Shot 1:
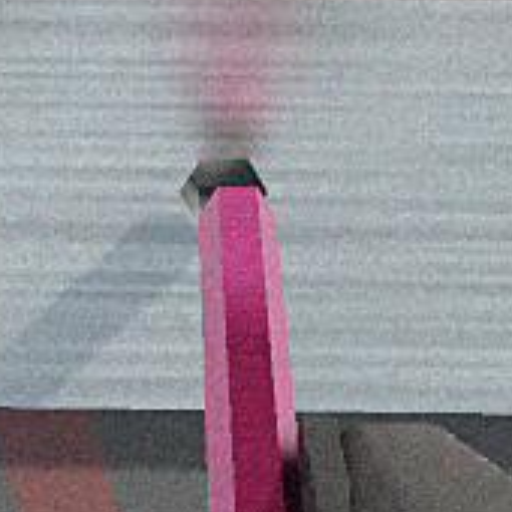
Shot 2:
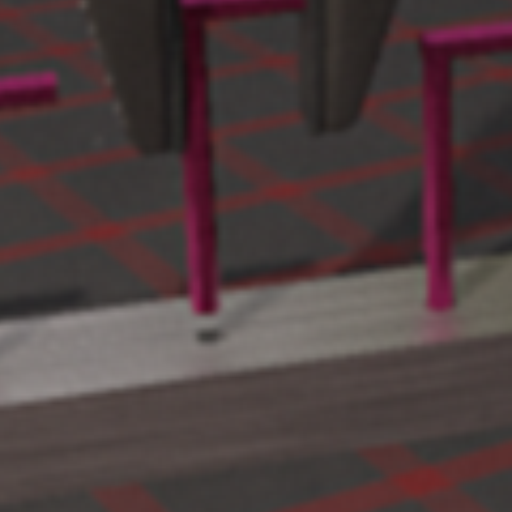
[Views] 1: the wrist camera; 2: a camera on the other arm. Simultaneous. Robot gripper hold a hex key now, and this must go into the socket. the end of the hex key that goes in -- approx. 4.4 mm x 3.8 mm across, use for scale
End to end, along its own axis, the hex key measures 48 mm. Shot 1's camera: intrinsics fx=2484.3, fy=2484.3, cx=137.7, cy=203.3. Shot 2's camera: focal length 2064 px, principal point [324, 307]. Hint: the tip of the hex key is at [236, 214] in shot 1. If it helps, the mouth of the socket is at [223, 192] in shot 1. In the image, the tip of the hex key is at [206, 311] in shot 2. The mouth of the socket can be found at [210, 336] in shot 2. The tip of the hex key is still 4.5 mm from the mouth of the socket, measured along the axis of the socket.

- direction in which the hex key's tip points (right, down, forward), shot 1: [0.01, -0.44, 0.90]
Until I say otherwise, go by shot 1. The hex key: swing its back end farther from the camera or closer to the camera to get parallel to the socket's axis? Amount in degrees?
1° farther
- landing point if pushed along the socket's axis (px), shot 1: [234, 179]
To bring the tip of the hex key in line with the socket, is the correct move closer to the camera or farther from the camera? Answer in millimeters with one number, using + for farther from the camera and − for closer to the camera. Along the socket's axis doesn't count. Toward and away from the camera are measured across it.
0.8
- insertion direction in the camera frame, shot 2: [0.04, 0.91, 0.41]
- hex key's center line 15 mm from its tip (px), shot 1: [245, 341]
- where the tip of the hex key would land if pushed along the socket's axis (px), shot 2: [208, 339]
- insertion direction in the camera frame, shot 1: [0.00, -0.46, 0.89]
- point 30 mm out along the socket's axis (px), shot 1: [240, 471]
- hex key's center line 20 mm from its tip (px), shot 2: [199, 183]
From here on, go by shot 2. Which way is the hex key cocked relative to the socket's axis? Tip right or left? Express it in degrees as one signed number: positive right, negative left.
0
